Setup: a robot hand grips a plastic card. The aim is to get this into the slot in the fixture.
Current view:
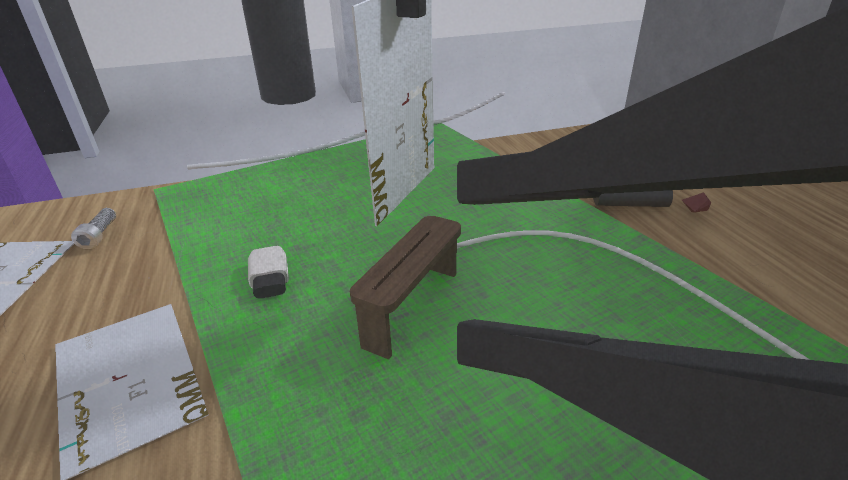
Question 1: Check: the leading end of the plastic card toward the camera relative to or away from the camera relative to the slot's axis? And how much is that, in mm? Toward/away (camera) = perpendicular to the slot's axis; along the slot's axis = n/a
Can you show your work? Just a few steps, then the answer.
Tip at (407, 195), slot at (404, 257)
Gap along the axis ≈ 33.6 mm
Pushed straight in, it lands at (409, 255)
Its miss has a component of 2.2 px away from the camera
Scale that way ≈ 1.17 px/mm
Offset = 2.2 / 1.17 = 1.9 mm
=> 1.9 mm away
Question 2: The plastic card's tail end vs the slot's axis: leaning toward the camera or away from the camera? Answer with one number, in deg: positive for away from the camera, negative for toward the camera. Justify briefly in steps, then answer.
If it were straight, the plastic card would be seen about 62° from end-on
It's seen about 58° from end-on
Its tail end leans 62 - 58 = 4° toward the camera, so its tip points away from the camera
=> -4
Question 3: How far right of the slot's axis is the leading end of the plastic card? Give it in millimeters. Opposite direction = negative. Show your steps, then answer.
Tip at (407, 195), slot at (404, 257)
Gap along the axis ≈ 33.6 mm
Pushed straight in, it lands at (409, 255)
Its miss has a component of 5.5 px right
Scale that way ≈ 2.03 px/mm
Offset = 5.5 / 2.03 = 2.7 mm
=> 2.7
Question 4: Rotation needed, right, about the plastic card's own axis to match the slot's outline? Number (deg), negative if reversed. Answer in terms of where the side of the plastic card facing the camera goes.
-1
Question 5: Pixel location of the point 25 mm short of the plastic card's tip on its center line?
(404, 145)
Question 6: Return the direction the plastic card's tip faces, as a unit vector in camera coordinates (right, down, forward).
[0.03, 0.79, 0.61]
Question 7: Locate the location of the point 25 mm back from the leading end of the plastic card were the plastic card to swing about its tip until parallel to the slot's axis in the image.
(404, 143)
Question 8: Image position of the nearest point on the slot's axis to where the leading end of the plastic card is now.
(401, 197)
